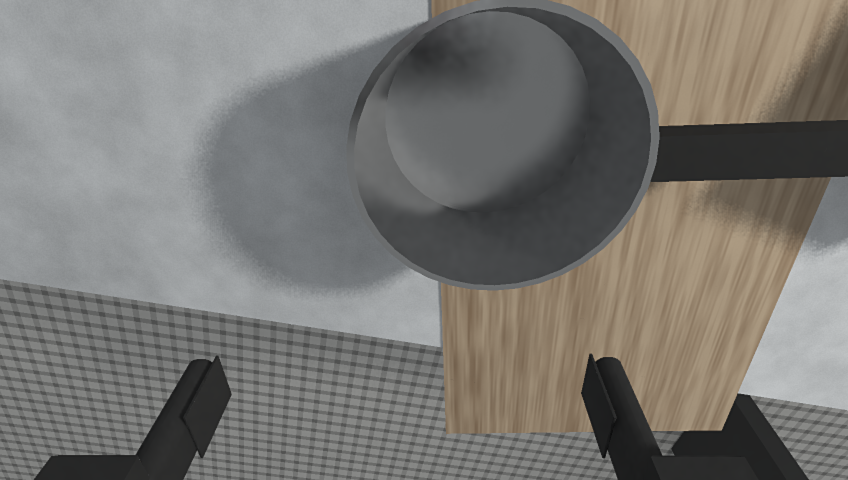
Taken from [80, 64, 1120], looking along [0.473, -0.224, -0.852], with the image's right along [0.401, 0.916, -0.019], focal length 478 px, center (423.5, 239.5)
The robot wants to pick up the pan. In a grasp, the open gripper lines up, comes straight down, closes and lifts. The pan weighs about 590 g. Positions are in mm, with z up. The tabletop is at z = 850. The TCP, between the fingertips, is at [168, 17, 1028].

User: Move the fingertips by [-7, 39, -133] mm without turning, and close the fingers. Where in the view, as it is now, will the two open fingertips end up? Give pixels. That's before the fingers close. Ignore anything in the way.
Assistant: [384, 134] and [587, 130]

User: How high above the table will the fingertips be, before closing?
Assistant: 45 mm

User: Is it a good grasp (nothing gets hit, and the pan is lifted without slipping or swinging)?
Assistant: No.
